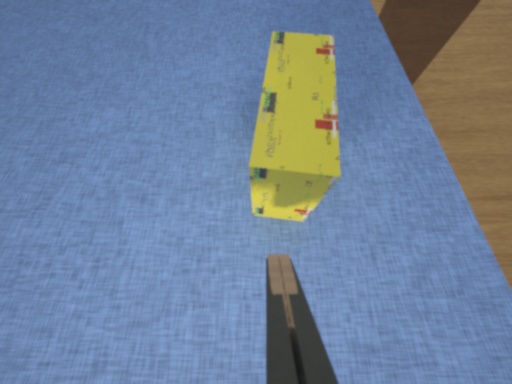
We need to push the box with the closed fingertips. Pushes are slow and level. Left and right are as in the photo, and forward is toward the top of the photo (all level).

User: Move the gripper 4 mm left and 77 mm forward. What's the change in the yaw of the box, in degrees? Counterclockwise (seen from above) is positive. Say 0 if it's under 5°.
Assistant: -8

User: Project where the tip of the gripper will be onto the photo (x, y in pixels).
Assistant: [267, 142]

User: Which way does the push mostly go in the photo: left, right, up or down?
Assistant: up

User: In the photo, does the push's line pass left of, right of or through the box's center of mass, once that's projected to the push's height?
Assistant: Left of it
